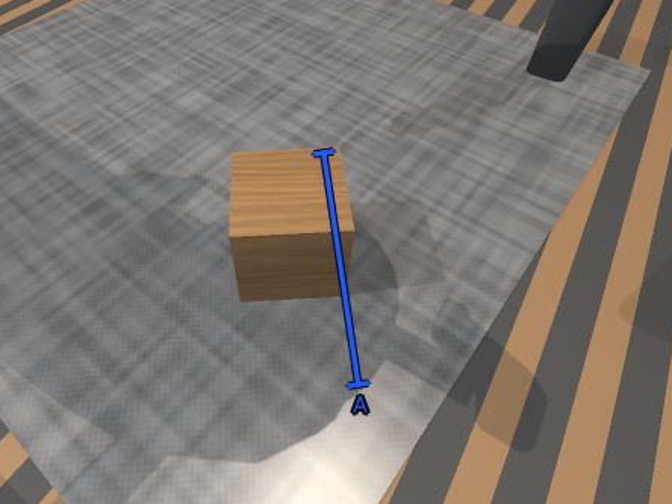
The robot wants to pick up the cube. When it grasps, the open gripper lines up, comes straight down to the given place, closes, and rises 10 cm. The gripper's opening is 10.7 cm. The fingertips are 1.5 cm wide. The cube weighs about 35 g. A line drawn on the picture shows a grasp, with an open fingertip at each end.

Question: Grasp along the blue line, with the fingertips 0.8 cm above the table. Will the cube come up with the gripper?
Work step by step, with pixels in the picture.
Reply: Open fingertips: (323, 152) and (358, 384)
Way in: clear.
The fingers overlap it by 3.1 cm from their tips.
Width at the pads: 3.8 cm
Once gripped, the pads press on it head-on.
Weight: about 35 g
Center of mass: (289, 225), 1.8 cm horizontally from the middle of where it's gripped
The pads can hold that.
Answer: Yes.
